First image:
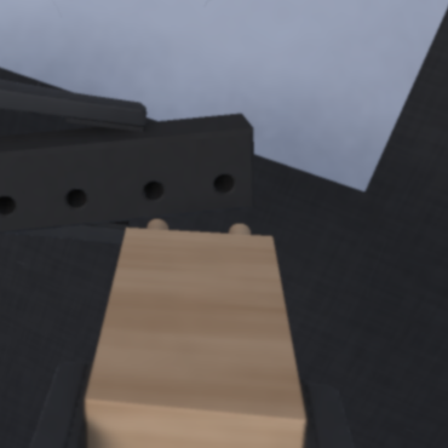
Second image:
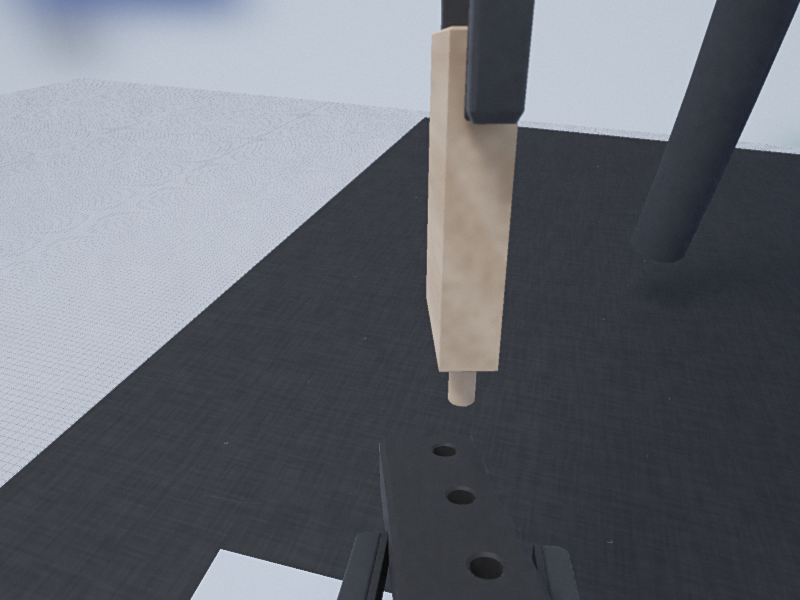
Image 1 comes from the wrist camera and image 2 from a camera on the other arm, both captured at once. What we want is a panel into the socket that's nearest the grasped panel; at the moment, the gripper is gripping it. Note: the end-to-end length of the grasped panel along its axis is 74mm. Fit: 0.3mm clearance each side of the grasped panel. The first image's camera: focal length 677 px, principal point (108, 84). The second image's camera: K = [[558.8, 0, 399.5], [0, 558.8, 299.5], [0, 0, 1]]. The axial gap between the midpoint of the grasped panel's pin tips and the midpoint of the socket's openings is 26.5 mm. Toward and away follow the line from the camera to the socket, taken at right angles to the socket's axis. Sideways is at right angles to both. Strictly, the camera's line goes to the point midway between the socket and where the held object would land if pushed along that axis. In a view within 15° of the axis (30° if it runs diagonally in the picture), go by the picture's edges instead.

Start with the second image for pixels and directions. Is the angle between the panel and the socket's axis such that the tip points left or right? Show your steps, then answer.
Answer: Tip at (455, 373)
50 mm back along its center line: (465, 161)
If it were straight, that would be at (457, 157)
The difference has a component of 7.3 px right
At about 4.78 px/mm, that's 7.3 / 4.78 = 1.5 mm
Its tail end leans asin(1.5 / 50) = 2° that way, so its tip points left
So: Left
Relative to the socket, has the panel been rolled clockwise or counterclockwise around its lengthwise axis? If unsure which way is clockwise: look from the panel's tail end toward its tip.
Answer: Clockwise
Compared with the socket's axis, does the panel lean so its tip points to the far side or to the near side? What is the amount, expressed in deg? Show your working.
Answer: If it were straight, the panel would be seen about 70° from end-on
It's seen about 58° from end-on
Its tail end leans 70 - 58 = 12° to the near side, so its tip points to the far side
So: 12° to the far side
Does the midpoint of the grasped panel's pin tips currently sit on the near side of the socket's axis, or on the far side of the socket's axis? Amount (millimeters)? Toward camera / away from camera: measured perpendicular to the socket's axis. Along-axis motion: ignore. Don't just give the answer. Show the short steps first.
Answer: The second image: tip at (455, 373), socket at (452, 470)
The first image: tip at (198, 229), socket at (189, 188)
Let g be the gap along the axis, d the offset away from the second image's camera, and s the offset to the right in the second image
s ≈ 0.6 mm
In the second image it looks 22.1 mm out along the axis: 0.87 g + 0.49 d = 22.1
In the first image it looks -2.1 mm across the axis (right is positive): 0.88 d - 0.48 s = -2.1
Solving: g = 26.6 mm, d = -2.1 mm
So: 2.1 mm to the near side
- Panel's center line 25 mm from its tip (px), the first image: (196, 280)
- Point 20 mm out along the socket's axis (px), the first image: (201, 217)
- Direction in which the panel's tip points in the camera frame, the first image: [0.14, -0.28, 0.95]
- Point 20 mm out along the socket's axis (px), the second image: (452, 396)
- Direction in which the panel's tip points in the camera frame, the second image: [0.00, 0.91, 0.41]
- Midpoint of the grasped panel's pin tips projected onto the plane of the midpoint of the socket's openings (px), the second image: (454, 474)
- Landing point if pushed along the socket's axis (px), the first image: (182, 189)
